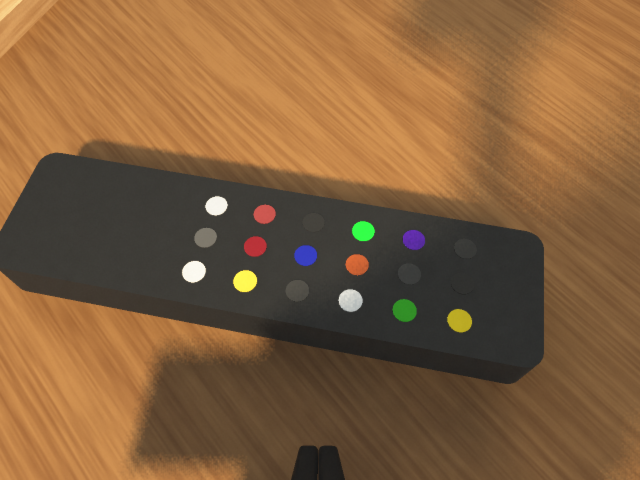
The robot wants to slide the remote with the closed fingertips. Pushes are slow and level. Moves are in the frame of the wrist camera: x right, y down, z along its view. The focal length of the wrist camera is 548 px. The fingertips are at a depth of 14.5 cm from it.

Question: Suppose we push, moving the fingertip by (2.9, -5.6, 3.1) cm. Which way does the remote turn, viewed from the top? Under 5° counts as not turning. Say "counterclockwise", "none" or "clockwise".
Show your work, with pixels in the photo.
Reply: The push goes from (318, 464) to (409, 249).
In the photo, it goes mostly up.
The center of mass is at (270, 261). Projected to the push's height, it's at (269, 257).
The push's line passes right of the center of mass.
Pushing up, right of the center of mass, turns it counterclockwise.
Answer: counterclockwise

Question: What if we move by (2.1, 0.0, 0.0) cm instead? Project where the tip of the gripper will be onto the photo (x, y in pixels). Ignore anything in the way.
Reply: (396, 464)

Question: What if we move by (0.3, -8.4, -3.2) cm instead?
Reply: (330, 122)
